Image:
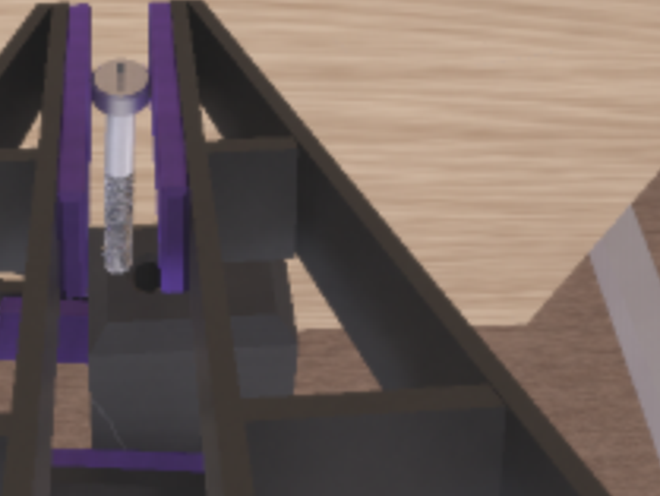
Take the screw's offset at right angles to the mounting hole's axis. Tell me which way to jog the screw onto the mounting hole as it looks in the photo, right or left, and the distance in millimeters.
Right, 3.2 millimeters
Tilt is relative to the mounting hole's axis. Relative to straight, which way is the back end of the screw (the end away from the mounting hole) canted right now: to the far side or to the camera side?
Far side
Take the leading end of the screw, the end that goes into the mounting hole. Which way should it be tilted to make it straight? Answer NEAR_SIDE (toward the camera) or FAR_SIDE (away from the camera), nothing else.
FAR_SIDE
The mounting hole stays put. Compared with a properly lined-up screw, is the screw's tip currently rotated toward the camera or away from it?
The tip is rotated 6.7° toward the camera.
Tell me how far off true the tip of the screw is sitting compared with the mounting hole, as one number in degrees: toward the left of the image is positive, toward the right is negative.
1.5°
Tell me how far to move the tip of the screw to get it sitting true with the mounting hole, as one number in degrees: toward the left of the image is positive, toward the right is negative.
-1.5°
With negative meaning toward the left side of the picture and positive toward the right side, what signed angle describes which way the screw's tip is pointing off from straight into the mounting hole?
-1.5°
